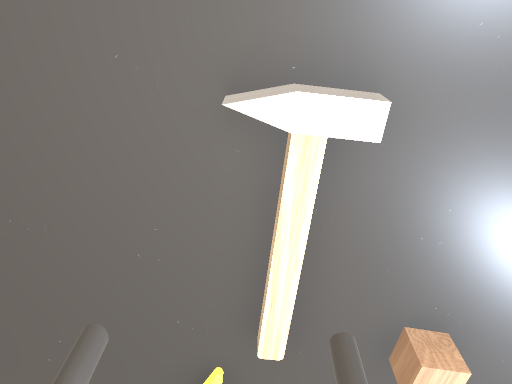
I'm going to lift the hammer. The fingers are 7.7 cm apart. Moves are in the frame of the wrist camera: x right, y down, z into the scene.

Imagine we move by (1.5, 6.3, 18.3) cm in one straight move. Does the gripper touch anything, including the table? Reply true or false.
false

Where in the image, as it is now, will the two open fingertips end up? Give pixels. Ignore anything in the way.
(212, 325) and (304, 328)

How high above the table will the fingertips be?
3.0 cm

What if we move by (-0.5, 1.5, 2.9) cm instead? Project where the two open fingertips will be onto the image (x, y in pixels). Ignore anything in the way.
(125, 341) and (304, 347)

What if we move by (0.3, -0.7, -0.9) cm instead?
(106, 320) and (341, 328)
